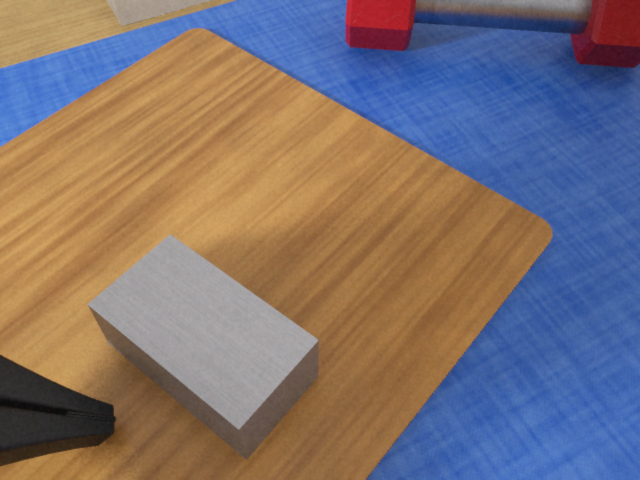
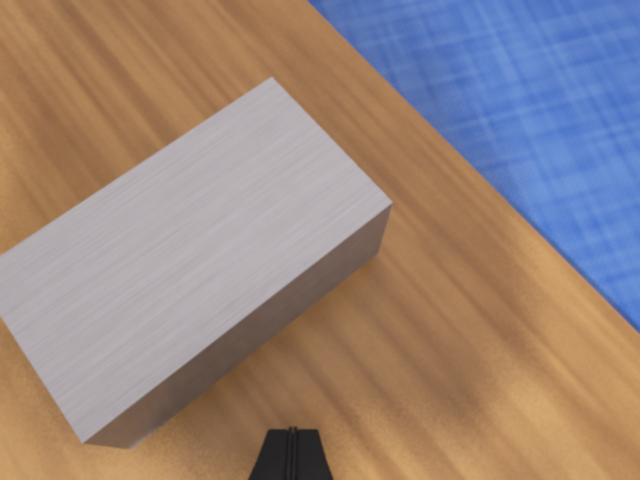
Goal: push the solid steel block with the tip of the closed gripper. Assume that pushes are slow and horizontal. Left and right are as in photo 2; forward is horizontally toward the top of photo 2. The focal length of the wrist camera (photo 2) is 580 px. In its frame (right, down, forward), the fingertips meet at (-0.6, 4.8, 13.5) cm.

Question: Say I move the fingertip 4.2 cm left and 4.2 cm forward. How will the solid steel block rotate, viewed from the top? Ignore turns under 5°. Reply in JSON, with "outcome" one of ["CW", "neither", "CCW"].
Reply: {"outcome": "CW"}
